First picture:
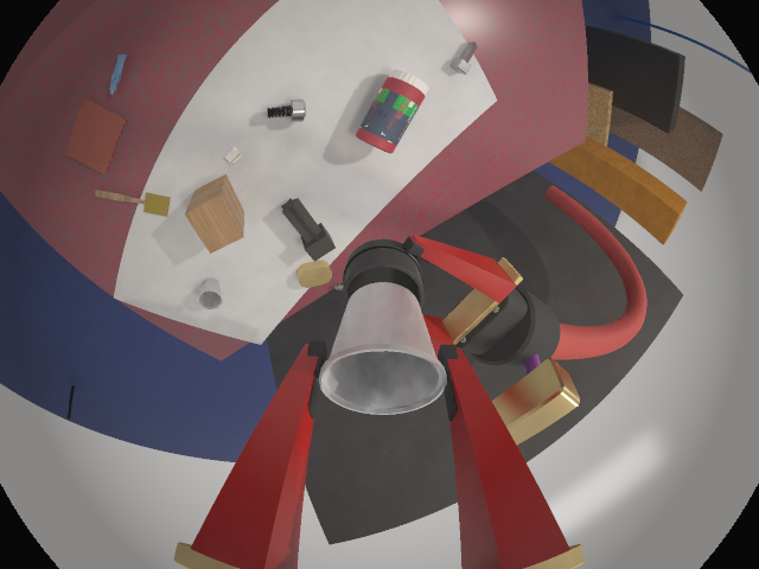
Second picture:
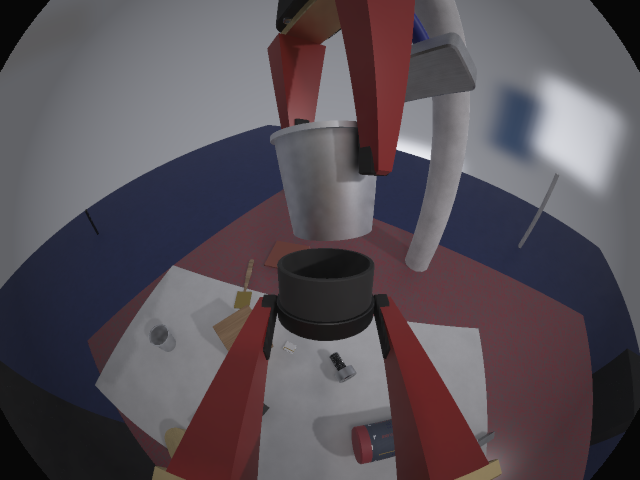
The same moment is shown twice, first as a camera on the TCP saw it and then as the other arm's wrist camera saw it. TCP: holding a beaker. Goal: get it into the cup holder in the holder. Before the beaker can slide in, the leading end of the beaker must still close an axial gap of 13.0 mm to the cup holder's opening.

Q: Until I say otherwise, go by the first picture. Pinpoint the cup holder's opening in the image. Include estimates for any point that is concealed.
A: [382, 300]
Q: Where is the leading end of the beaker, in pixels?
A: [383, 311]
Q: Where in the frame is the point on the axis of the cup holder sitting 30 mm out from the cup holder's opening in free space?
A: [383, 343]
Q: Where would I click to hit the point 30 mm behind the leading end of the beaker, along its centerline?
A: [382, 367]
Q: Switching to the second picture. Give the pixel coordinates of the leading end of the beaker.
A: [332, 229]
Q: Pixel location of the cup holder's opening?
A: [326, 261]
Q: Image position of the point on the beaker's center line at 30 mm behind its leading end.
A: [327, 155]
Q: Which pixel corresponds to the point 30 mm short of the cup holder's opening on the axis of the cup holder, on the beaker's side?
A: [326, 188]
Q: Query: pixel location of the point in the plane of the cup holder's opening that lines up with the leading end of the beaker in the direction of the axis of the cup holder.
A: [332, 259]
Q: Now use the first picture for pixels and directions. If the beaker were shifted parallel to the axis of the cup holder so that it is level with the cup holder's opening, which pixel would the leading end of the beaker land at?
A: [383, 294]
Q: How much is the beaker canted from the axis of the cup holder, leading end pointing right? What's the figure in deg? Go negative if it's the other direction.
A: 0
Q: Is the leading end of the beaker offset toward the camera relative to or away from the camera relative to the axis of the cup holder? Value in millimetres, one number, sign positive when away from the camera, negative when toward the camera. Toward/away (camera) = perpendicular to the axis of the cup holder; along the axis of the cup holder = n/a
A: -3.2
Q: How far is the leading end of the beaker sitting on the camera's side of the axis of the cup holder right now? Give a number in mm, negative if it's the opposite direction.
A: 3.2
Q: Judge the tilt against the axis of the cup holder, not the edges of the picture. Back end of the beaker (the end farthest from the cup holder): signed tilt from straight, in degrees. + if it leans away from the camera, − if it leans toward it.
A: 5°
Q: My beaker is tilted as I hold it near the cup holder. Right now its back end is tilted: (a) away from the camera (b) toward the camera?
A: a
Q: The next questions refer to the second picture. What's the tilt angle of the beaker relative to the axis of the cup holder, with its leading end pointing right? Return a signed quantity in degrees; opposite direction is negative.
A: 4
